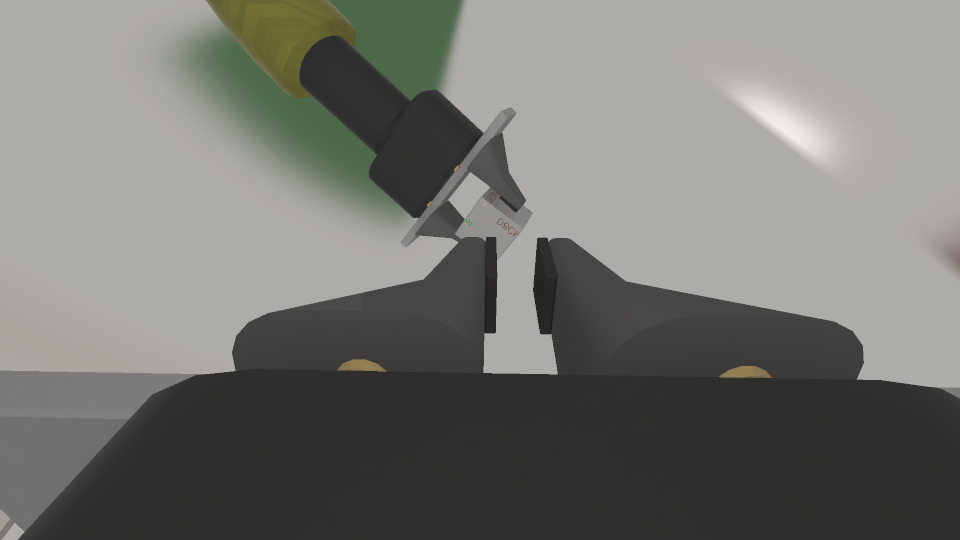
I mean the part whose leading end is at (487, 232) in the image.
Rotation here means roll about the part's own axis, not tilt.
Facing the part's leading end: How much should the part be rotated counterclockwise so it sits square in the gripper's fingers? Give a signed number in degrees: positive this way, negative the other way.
-5
